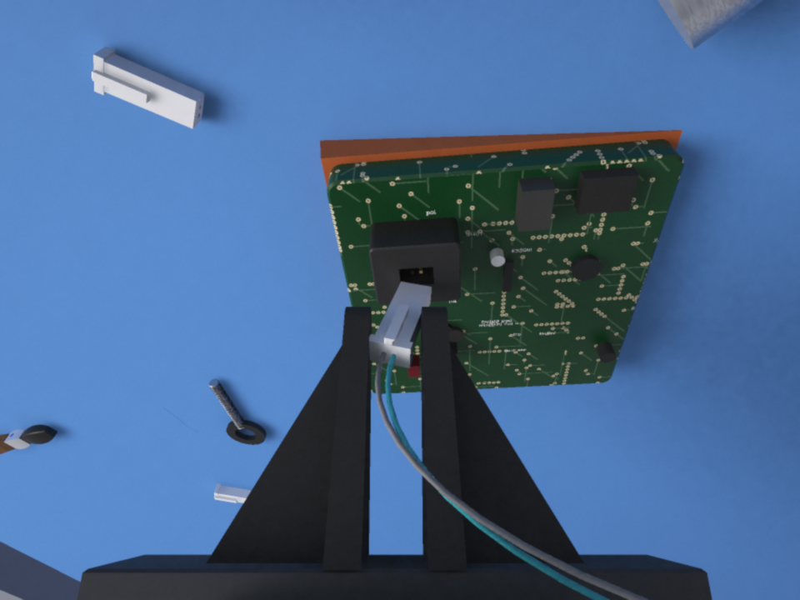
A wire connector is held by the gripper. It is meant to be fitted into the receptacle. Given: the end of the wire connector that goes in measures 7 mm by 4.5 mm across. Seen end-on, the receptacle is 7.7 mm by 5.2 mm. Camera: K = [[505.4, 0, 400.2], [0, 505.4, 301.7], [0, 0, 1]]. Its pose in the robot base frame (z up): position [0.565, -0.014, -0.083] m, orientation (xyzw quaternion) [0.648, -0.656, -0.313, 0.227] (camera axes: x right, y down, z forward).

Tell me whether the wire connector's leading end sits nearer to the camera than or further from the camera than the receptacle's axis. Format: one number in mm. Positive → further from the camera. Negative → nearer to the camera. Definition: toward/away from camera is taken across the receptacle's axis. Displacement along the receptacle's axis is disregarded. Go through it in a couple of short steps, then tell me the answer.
Tip at (416, 291), receptacle at (416, 276)
Gap along the axis ≈ 2.0 mm
Pushed straight in, it lands at (415, 285)
Its miss has a component of 9.0 px further from the camera
Scale that way ≈ 3.26 px/mm
Offset = 9.0 / 3.26 = 2.8 mm
=> 2.8
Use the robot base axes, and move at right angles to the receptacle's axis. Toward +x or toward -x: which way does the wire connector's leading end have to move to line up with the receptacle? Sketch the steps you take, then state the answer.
Move to the right ≈ 0.3 mm, along [-0.01, -0.99, -0.11]
Move further from the camera ≈ -2.8 mm, along [-1.00, 0.01, 0.00]
x: 0.3 × -0.01 + -2.8 × -1.0 = 2.8 mm
=> +x
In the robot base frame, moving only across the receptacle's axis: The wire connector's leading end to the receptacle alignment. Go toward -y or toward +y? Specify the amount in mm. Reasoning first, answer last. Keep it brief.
Move to the right ≈ 0.3 mm, along [-0.01, -0.99, -0.11]
Move further from the camera ≈ -2.8 mm, along [-1.00, 0.01, 0.00]
y: 0.3 × -0.99 + -2.8 × 0.01 = -0.3 mm
=> -y, 0.3 mm
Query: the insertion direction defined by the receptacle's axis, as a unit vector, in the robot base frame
[0.00, 0.11, -0.99]
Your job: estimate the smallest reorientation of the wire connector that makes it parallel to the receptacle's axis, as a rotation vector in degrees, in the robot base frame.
[15, -9, -1]
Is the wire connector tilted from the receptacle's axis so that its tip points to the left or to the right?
right
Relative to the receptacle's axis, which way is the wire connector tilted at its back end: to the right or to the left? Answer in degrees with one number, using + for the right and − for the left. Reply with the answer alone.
-15
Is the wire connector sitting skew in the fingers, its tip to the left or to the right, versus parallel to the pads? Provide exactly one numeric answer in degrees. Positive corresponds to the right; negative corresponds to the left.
15
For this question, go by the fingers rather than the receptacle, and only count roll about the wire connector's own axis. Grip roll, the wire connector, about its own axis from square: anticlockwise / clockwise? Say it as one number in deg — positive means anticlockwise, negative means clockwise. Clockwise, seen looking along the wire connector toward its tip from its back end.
-1
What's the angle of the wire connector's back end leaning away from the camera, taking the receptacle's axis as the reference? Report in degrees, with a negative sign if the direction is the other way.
-9
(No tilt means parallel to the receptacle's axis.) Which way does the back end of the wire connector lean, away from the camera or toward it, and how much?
Toward the camera, 9 degrees.
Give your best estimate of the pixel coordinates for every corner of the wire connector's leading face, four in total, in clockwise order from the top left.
(401, 280), (431, 286), (430, 302), (401, 297)
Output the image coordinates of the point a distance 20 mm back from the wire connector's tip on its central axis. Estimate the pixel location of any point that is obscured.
(391, 348)
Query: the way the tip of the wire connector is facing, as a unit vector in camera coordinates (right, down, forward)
[0.27, -0.57, 0.77]
